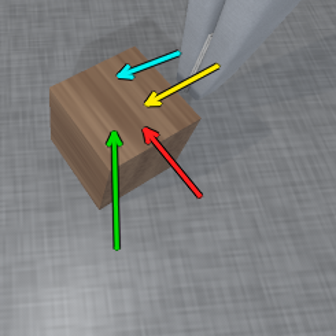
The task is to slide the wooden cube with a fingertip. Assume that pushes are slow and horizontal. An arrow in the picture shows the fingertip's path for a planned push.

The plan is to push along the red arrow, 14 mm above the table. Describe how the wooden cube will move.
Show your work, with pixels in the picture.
The push goes from [199, 195] to [145, 129].
In the picture, it goes mostly up.
The center of mass is at [116, 130]. Projected to the push's height, it's at [114, 139].
The push's line passes right of the center of mass.
Pushing up, right of the center of mass, turns it counterclockwise.
Answer: It slides, and turns counterclockwise by about 35° (seen from above).
